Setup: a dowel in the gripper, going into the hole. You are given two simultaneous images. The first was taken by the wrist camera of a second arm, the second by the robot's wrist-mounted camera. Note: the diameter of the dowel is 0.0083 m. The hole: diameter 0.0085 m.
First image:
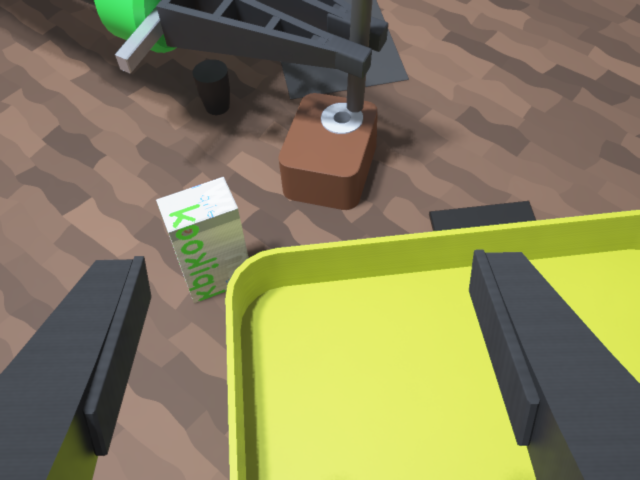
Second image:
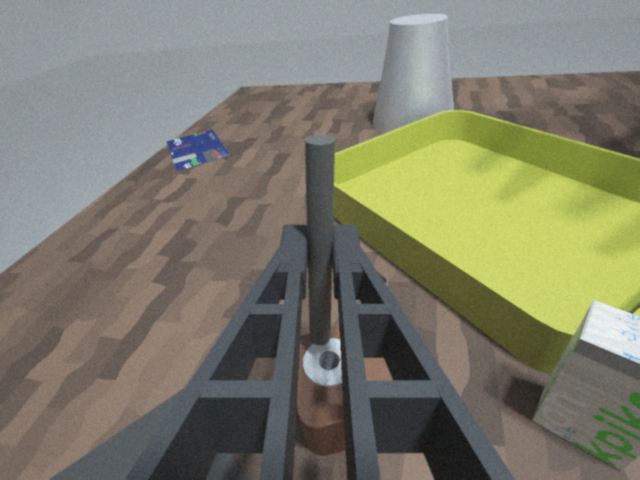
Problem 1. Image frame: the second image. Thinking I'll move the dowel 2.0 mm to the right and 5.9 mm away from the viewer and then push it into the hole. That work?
No. That move goes the wrong way. Swing the dowel's back end 6.8° to the left and 4.8° toward the viewer, pivoting on its bottom. Shift the dowel 2.0 mm to the right and 5.9 mm toward the viewer. Then guide it straight in.
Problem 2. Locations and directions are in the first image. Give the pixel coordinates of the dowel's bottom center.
(354, 105)
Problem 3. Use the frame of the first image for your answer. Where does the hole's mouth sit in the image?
(342, 117)
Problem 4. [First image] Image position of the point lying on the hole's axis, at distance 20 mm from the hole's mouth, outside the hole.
(341, 86)
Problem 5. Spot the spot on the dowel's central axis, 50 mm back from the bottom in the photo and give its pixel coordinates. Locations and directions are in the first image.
(360, 29)
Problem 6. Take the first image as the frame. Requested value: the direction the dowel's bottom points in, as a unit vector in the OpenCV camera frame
[0.00, 0.48, 0.88]
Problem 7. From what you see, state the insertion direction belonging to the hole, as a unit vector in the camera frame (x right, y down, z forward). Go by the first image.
[0.04, 0.59, 0.80]
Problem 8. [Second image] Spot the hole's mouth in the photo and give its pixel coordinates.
(329, 360)
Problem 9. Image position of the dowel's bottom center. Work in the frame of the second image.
(320, 337)
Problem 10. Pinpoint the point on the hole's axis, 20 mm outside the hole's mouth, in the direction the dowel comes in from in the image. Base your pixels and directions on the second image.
(324, 328)
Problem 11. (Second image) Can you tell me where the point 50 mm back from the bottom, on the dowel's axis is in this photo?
(320, 227)
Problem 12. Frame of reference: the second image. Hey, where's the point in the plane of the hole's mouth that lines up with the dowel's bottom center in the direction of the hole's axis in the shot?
(321, 348)
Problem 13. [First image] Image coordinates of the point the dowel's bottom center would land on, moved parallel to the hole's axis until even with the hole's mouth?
(354, 117)
